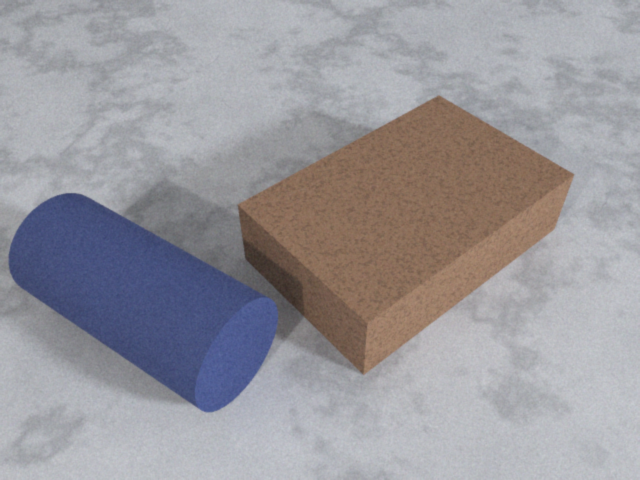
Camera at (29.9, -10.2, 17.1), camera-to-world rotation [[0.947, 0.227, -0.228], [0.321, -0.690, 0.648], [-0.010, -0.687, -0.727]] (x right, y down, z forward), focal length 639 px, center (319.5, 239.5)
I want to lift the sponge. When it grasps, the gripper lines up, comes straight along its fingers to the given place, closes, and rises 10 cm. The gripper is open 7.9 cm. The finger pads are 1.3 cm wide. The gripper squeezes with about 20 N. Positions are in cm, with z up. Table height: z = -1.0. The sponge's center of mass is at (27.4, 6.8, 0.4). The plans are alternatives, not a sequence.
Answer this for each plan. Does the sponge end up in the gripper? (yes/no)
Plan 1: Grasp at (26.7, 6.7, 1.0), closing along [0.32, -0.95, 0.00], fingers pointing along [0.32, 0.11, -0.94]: no
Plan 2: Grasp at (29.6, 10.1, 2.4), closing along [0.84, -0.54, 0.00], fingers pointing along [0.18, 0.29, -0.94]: no
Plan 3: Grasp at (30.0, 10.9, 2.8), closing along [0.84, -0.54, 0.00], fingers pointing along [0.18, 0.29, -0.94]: no
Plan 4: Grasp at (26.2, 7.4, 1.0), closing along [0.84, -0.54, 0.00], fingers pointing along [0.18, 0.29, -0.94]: no
